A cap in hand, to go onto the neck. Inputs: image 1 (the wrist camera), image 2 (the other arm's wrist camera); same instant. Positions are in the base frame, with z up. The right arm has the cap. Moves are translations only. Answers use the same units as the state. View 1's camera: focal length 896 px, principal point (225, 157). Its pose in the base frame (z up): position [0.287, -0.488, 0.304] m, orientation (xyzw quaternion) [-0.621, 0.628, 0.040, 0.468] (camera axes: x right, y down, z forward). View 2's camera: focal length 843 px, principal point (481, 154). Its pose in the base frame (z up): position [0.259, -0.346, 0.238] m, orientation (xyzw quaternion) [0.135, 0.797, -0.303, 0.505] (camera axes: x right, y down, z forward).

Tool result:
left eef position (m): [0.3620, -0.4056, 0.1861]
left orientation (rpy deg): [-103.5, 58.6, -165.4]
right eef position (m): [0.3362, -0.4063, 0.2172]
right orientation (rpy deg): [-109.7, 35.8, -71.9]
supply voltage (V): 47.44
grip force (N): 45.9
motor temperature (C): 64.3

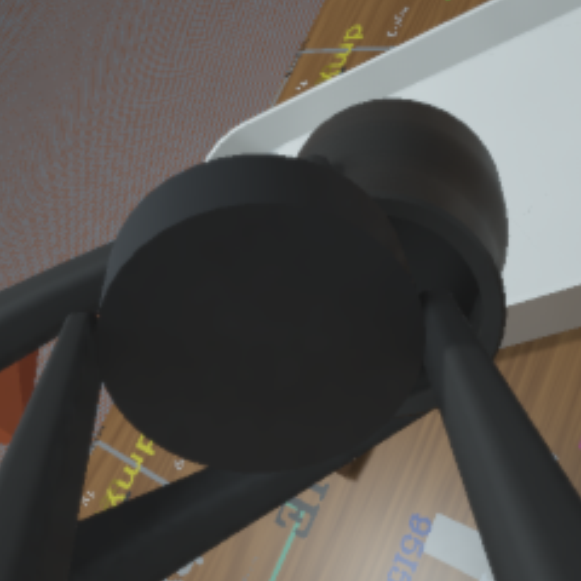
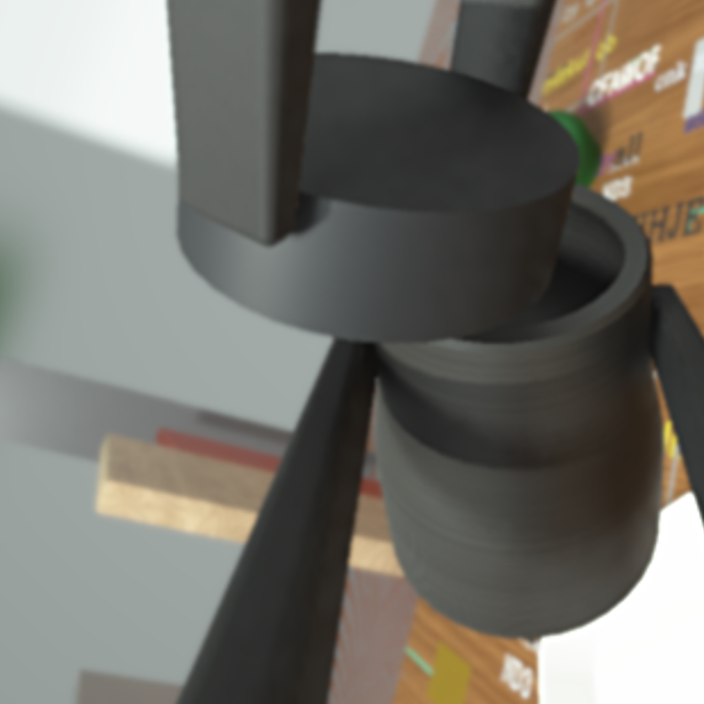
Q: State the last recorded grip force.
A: 45.9 N
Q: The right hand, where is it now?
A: [0.3362, -0.4063, 0.2172]
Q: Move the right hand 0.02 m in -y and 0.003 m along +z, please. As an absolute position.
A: [0.3362, -0.4263, 0.2202]
